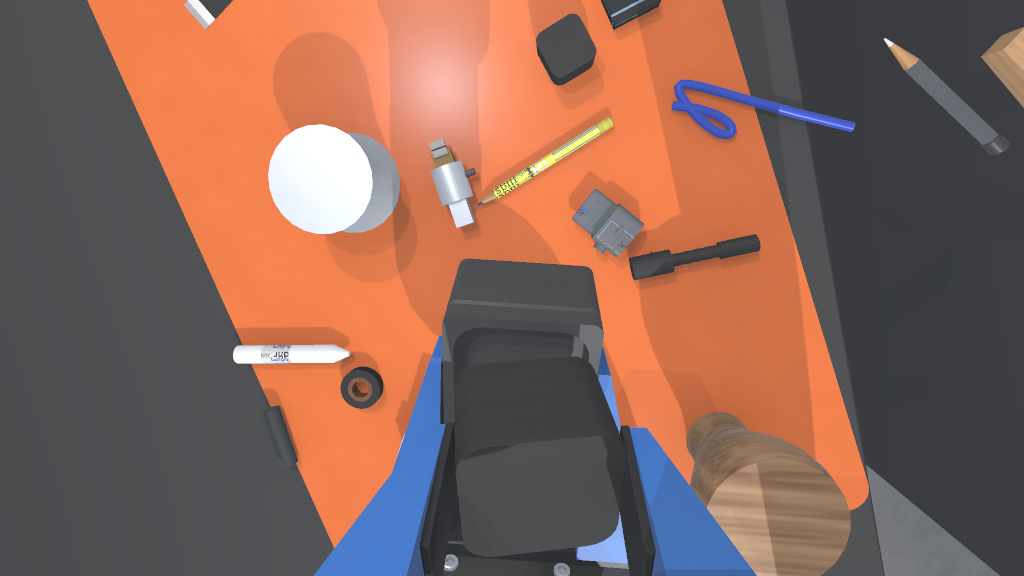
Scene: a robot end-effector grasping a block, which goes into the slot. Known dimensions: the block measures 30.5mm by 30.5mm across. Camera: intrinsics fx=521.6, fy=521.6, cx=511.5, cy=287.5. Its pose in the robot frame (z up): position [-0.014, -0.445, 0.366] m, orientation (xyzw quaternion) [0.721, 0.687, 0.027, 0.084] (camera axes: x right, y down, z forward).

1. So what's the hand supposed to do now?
Tilt the block's rear end 9° left, pivoting on its leading end. Twist it 4° clockwise, as seen from its rear end. Shift the block 1.9 mm left and 4.8 mm farther from the camera. Then slide it straight in.
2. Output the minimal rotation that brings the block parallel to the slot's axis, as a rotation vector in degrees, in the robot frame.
[8, 0, -3]
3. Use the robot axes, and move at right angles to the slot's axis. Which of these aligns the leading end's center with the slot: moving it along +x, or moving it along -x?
+x
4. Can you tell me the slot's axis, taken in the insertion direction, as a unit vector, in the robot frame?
[-0.36, 0.00, -0.93]
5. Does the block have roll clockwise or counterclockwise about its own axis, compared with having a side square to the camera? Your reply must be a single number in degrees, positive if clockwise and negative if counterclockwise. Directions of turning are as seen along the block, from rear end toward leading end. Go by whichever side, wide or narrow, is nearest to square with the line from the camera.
8
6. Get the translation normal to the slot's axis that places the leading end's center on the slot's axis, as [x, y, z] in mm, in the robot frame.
[4.3, -2.4, -1.6]
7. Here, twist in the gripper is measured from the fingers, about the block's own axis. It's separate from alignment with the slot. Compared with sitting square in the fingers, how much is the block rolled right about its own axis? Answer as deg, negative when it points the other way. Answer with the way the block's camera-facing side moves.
0
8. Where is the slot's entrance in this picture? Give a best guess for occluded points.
(518, 383)
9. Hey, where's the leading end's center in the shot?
(525, 414)
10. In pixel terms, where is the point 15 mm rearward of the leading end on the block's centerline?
(535, 467)
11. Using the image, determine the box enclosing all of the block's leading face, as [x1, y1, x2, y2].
[451, 353, 596, 469]
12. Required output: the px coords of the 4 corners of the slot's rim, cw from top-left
(453, 325), (592, 334), (577, 435), (454, 426)
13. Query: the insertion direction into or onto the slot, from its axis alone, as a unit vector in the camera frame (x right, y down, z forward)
[0.05, -0.50, 0.86]
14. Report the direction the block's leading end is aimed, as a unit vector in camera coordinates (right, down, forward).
[-0.11, -0.49, 0.86]
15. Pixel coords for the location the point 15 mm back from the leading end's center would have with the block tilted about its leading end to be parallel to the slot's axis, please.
(523, 468)
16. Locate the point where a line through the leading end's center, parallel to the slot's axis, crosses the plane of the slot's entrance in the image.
(527, 369)
